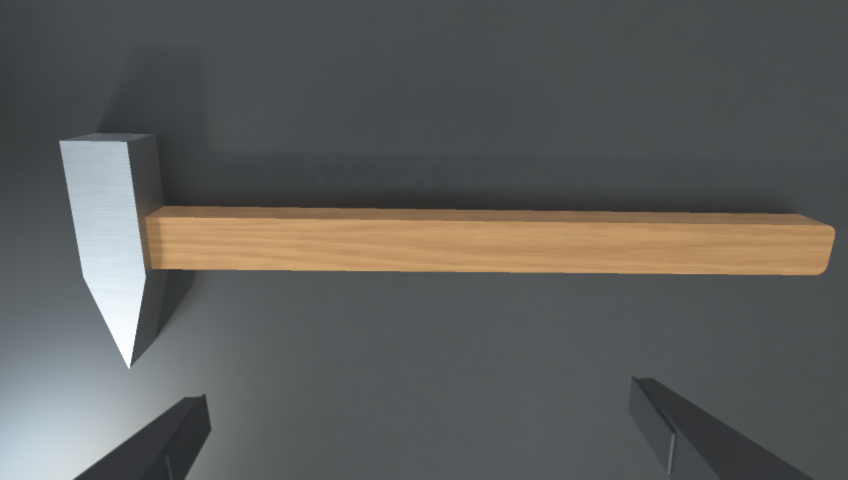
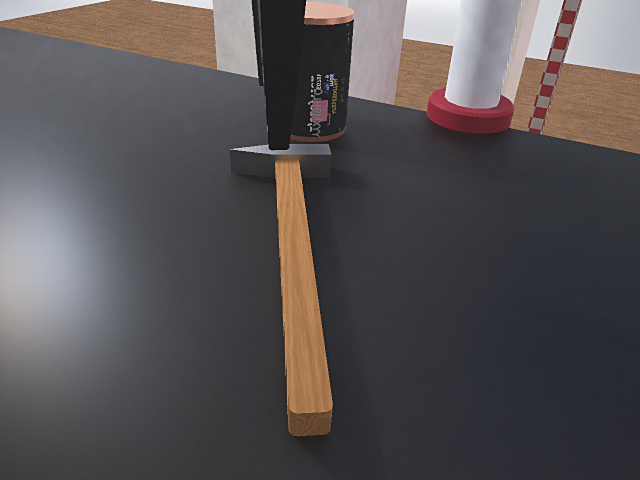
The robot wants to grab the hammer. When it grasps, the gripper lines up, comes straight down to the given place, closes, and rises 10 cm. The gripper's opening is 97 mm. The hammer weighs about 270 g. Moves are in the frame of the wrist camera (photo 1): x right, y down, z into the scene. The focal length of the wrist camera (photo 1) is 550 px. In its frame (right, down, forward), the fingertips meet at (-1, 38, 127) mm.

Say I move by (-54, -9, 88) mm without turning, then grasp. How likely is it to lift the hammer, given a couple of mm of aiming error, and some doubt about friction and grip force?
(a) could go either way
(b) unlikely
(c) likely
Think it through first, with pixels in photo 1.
Open fingertips: (157, 318) and (406, 308)
Their height above the table: 3 mm
Way in: a finger hits the hammer at (132, 328).
Answer: b

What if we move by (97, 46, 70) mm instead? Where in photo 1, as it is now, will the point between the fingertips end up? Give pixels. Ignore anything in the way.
(693, 474)

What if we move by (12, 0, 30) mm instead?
(464, 372)

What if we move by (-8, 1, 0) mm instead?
(387, 407)

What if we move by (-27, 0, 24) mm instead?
(321, 376)
